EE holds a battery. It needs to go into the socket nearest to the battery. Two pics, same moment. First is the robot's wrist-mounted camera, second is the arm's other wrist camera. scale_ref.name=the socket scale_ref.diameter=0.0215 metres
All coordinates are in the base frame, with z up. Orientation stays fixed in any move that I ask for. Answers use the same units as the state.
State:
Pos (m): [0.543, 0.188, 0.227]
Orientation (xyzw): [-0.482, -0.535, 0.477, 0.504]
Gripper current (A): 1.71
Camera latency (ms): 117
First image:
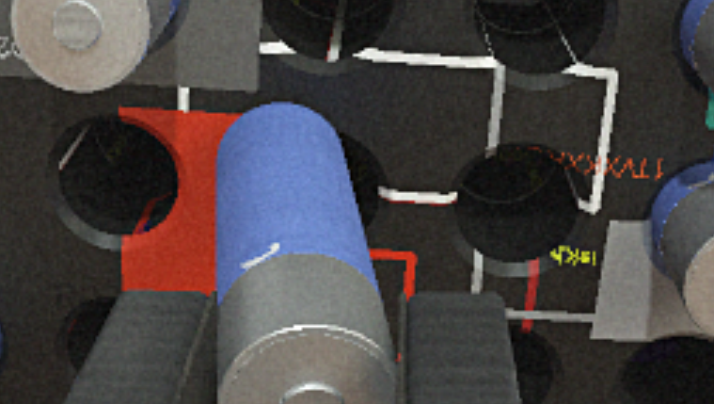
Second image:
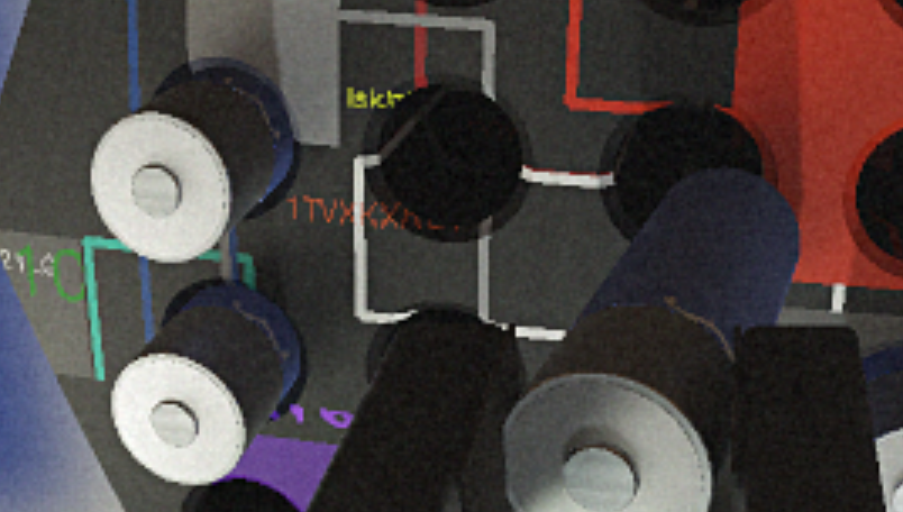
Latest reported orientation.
[-0.482, -0.535, 0.477, 0.504]
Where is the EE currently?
[0.543, 0.188, 0.227]
